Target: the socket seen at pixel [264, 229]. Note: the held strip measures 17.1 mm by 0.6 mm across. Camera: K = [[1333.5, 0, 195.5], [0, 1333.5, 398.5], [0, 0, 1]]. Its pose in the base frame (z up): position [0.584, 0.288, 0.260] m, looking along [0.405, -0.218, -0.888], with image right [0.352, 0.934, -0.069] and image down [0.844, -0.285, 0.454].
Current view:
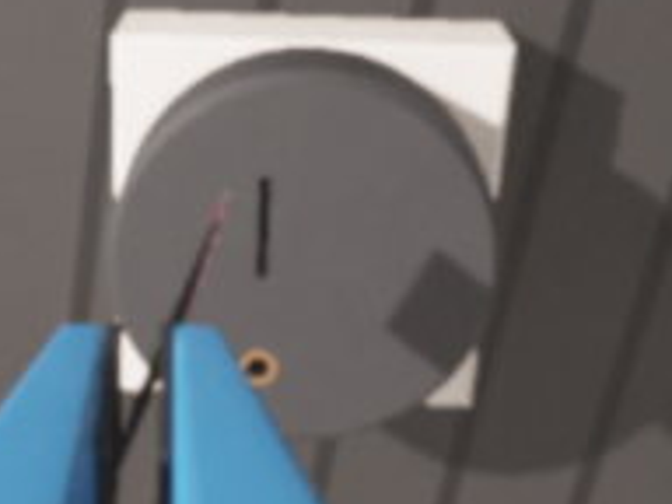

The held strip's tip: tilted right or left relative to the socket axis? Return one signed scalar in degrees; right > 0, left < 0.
7
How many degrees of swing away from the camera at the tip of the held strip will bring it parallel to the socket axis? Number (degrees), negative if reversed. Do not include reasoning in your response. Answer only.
7
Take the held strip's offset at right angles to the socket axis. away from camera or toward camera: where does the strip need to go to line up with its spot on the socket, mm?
away from camera, 7.9 mm
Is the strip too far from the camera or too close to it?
Too close to the camera, by 7.9 mm.
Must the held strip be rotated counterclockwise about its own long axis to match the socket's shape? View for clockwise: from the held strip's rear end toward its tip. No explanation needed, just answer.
Yes
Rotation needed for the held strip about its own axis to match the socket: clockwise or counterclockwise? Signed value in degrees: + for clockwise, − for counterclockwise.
-15
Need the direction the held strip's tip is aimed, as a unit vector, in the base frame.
[-0.06, 0.17, -0.98]
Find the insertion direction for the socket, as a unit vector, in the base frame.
[0.00, 0.00, -1.00]
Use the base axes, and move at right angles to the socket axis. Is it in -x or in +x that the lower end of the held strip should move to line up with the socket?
+x
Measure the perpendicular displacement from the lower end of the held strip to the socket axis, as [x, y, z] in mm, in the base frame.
[10.5, 3.7, 0.0]
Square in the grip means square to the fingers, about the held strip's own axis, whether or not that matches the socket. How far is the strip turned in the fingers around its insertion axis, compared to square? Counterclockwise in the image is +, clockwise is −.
-14°
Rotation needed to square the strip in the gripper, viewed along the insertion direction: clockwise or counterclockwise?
Counterclockwise
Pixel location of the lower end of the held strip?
(213, 238)
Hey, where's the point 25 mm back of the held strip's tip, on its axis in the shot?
(177, 320)
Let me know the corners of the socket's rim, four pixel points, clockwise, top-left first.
(261, 178), (271, 178), (266, 279), (256, 279)
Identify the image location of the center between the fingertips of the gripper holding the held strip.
(141, 373)
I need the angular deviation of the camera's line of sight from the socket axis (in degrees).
20
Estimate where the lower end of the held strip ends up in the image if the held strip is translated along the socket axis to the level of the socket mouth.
(222, 181)
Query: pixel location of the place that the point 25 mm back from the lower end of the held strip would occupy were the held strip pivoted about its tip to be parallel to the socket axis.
(202, 302)
